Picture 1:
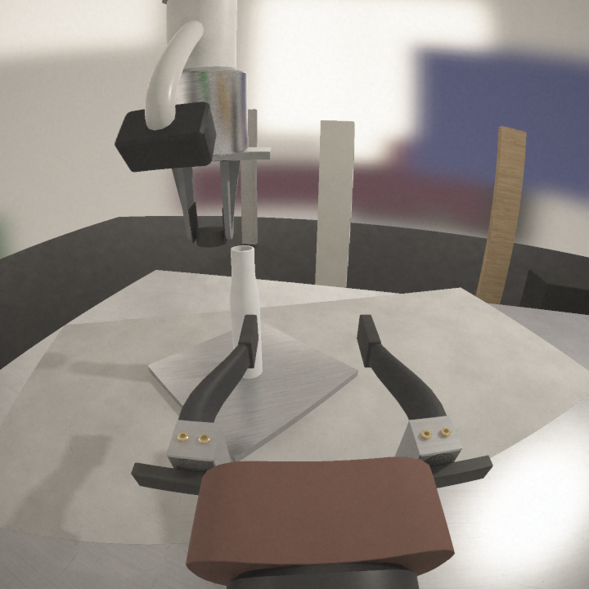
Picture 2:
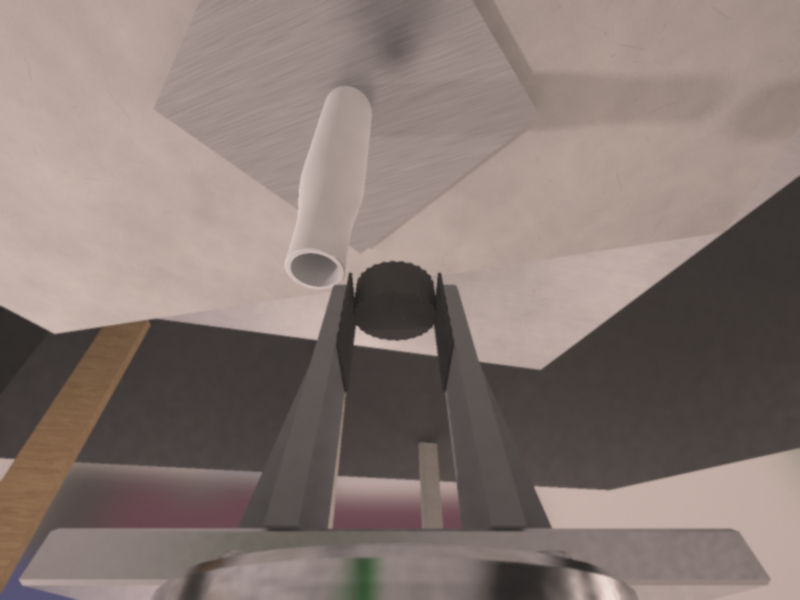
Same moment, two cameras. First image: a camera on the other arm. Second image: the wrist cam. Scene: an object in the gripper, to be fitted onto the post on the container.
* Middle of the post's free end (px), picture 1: [242, 248]
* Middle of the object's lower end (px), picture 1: [212, 243]
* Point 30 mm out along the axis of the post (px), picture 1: [241, 209]
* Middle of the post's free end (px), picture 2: [315, 270]
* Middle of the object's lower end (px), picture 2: [395, 288]
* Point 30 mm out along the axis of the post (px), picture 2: [297, 357]
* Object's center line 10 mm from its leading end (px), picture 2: [394, 314]
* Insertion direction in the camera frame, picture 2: [0.00, -0.78, 0.62]
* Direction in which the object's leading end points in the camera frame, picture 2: [0.01, -0.78, 0.63]
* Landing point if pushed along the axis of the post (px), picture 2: [395, 281]
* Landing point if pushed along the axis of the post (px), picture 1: [212, 247]
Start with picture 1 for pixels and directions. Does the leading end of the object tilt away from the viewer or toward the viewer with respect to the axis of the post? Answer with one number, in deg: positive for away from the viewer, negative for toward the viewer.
0
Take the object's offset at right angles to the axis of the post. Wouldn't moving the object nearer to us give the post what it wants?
Yes
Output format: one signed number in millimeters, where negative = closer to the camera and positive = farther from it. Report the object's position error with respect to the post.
9.1
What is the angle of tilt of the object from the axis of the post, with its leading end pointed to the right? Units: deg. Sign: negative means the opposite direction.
0
